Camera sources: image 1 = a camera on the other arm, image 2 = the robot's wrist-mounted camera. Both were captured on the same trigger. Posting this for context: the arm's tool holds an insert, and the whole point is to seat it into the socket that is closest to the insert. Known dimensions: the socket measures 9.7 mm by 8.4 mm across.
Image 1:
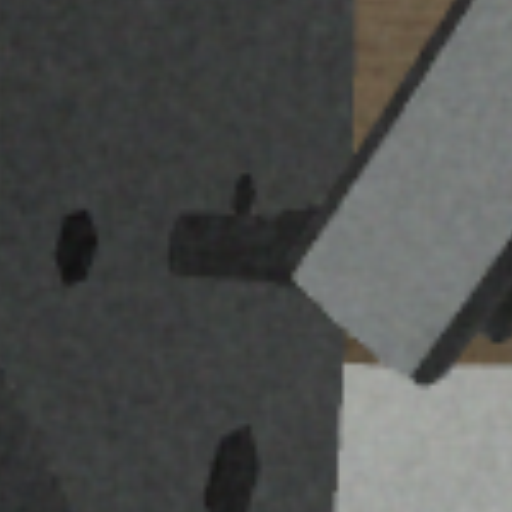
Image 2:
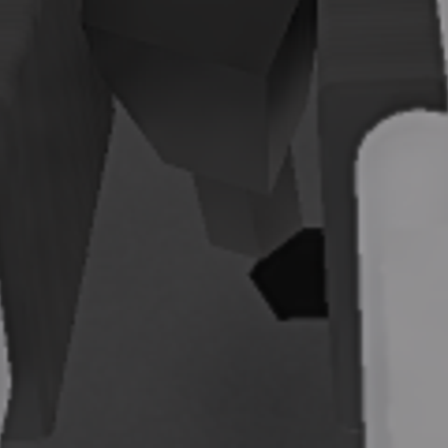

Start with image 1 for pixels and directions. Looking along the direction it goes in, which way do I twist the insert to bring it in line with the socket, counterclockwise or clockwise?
Twist it 22° counterclockwise.
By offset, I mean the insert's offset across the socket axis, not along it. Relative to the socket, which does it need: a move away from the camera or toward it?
toward
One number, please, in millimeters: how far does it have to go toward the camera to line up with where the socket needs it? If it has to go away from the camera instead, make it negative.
+3 mm
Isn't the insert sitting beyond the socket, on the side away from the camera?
Yes
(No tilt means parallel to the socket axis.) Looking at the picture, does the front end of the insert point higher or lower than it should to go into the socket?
lower
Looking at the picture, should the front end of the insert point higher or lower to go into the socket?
higher
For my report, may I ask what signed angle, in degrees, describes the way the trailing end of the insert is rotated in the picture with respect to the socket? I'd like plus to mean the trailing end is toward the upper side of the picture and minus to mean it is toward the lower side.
+3°
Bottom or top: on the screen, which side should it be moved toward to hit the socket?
bottom
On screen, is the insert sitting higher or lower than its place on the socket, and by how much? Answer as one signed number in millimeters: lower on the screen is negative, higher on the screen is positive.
+2 mm
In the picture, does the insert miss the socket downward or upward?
It misses upward in the picture.
